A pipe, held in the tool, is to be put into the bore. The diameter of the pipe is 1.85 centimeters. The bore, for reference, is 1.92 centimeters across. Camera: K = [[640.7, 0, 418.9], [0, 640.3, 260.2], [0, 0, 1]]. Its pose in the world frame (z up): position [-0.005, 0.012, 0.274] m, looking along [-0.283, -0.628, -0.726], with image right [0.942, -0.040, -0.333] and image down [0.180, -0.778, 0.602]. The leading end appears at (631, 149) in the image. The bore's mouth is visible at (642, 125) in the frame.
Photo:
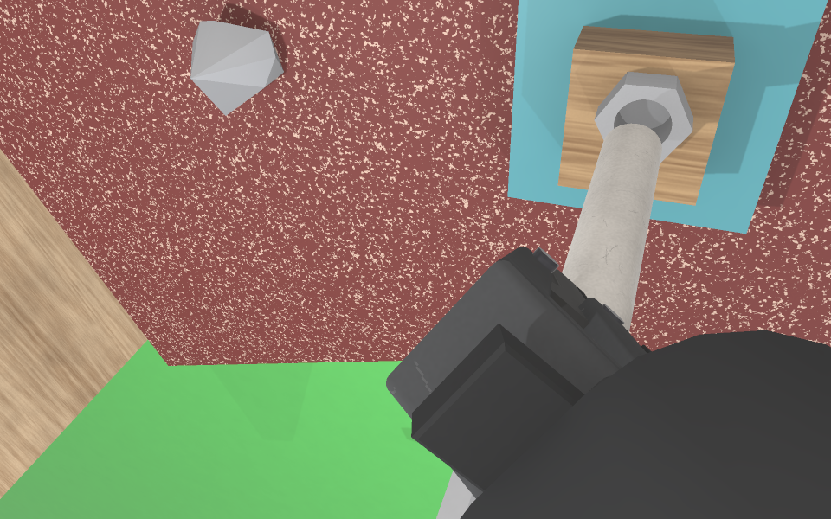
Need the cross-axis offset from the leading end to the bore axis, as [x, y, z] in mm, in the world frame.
[2.0, -1.5, 0.0]

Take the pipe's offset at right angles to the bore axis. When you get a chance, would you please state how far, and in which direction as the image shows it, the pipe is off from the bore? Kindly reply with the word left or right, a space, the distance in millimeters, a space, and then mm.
left 2.0 mm

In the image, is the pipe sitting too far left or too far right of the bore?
Left

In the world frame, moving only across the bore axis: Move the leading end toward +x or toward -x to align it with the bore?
+x

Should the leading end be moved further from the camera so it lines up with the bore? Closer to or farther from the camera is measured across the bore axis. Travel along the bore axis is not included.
Yes

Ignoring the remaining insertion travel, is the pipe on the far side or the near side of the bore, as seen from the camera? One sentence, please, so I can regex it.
It is on the near side.

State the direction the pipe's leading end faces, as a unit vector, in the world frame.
[0.03, 0.03, -1.00]

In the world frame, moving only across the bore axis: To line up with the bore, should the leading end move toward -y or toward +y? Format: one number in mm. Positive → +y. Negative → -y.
-1.5

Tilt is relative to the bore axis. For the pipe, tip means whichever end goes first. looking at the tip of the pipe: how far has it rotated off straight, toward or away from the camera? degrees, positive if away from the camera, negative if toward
-2°

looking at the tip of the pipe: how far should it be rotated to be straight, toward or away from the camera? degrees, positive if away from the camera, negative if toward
+2°

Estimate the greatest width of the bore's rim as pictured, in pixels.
58 px

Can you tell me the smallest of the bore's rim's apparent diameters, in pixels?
50 px

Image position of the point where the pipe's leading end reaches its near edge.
(636, 123)

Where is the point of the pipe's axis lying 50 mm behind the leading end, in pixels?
(608, 242)

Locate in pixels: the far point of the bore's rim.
(637, 150)

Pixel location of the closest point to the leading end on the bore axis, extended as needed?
(637, 154)
